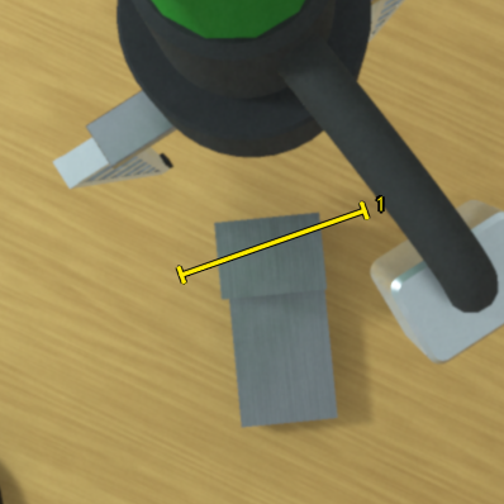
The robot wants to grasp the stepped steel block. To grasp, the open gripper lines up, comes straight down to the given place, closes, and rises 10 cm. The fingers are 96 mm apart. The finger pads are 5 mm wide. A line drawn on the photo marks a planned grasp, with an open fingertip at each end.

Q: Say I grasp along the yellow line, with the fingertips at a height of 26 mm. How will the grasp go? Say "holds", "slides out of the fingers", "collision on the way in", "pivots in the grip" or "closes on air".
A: pivots in the grip
